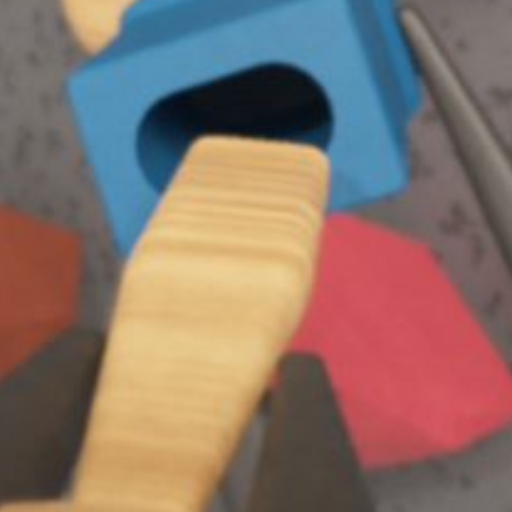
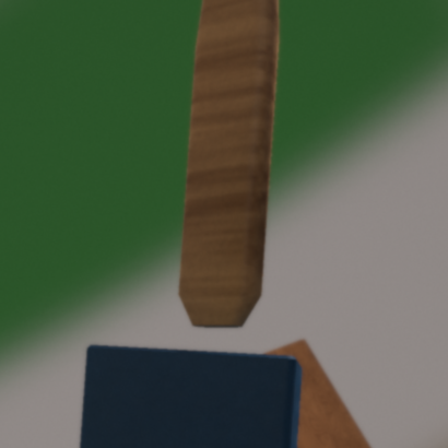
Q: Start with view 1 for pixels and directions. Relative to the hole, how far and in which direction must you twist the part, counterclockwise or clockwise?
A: Twist it 23° counterclockwise.
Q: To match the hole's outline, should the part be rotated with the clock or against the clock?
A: against
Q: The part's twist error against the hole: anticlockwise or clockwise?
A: The twist error is clockwise.
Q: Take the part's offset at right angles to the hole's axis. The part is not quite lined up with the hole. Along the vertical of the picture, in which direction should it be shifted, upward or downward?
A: Upward
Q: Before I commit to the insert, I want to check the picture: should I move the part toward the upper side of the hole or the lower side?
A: Move it toward the upper side in the picture.
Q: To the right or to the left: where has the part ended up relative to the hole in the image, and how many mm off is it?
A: To the right, 3 mm
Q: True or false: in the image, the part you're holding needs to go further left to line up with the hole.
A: True
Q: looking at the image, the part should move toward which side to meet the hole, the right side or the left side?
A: the left side
